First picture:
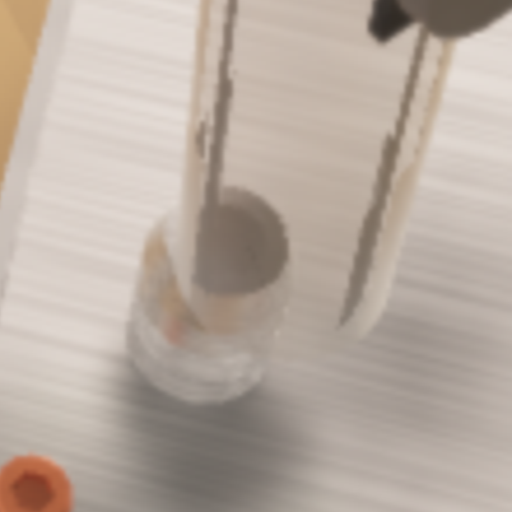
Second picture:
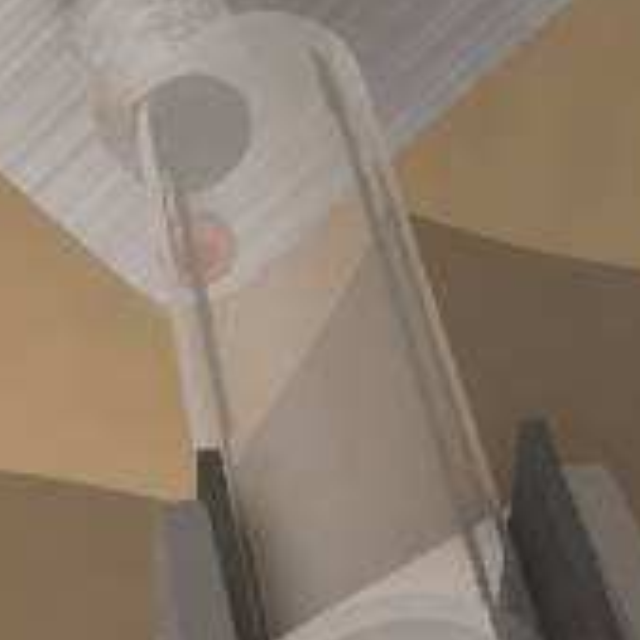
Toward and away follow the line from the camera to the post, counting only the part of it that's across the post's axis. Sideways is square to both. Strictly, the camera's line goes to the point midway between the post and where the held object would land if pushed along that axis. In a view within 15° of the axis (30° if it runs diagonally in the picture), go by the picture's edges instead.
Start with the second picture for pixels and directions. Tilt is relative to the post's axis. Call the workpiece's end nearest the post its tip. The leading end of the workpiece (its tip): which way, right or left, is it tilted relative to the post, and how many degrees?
Right, 4°

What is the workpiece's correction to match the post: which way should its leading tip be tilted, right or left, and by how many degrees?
Left, 4 degrees

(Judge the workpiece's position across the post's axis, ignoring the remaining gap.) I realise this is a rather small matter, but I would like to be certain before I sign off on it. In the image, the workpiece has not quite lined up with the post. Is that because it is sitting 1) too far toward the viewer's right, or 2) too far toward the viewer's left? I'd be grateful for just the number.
1

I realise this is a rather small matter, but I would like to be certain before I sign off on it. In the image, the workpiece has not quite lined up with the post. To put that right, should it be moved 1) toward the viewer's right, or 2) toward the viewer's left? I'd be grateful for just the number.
2

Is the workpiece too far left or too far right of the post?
right
